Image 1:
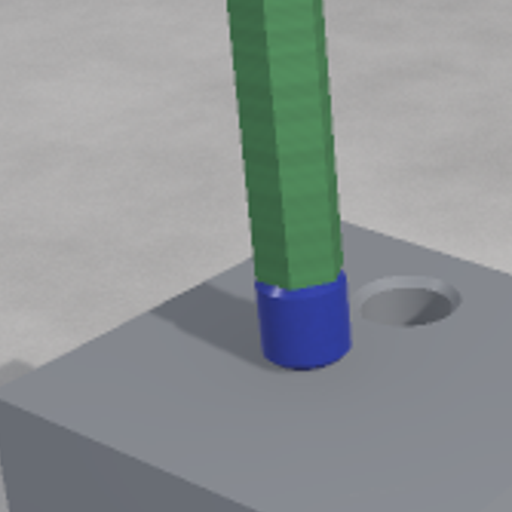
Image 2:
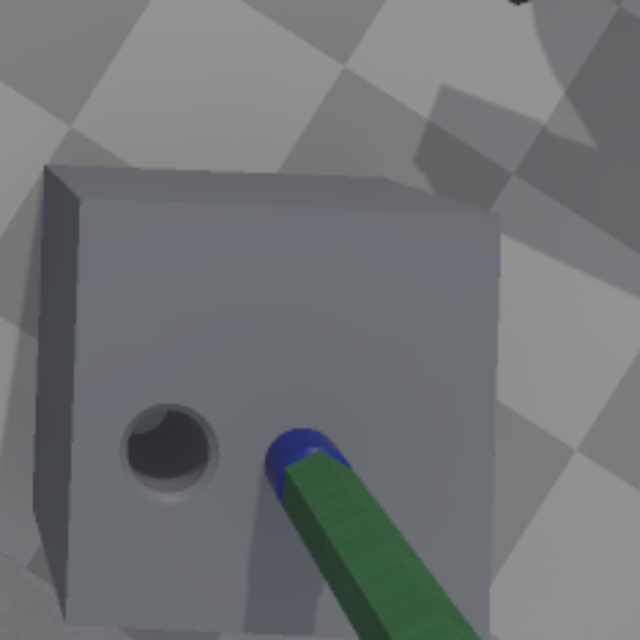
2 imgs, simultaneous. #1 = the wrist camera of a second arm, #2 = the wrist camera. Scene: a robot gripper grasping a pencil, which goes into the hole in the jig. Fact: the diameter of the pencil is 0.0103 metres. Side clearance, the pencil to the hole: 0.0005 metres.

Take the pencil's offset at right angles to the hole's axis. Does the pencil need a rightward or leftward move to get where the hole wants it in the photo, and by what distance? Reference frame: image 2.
Leftward, 17.8 mm

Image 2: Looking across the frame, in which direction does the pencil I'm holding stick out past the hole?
To the right.

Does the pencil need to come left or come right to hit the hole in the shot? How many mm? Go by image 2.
Left, 17.8 mm

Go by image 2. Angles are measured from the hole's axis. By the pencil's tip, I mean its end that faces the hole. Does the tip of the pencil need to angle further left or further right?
Further left

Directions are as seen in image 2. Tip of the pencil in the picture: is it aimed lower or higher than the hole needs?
higher

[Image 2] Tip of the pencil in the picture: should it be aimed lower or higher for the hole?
lower

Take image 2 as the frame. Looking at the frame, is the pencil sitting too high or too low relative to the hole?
Too low

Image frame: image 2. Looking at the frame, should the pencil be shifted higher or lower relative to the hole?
Higher
